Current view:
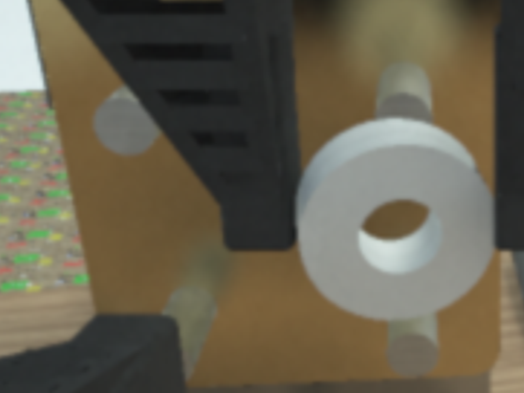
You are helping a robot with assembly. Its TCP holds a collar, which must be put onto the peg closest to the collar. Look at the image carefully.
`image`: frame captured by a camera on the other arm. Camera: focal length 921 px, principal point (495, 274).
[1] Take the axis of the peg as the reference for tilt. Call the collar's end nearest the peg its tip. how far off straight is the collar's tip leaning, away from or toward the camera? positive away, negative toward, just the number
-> -6°
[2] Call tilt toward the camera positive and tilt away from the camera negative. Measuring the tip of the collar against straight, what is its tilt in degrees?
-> +6°
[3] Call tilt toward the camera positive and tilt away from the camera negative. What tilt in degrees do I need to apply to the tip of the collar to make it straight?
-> -6°
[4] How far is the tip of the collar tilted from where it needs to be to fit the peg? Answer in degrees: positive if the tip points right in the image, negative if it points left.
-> -9°
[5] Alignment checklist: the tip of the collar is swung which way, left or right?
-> left
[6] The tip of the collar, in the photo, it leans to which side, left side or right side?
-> left
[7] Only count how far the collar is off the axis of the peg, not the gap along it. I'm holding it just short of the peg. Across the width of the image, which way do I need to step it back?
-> To the right.
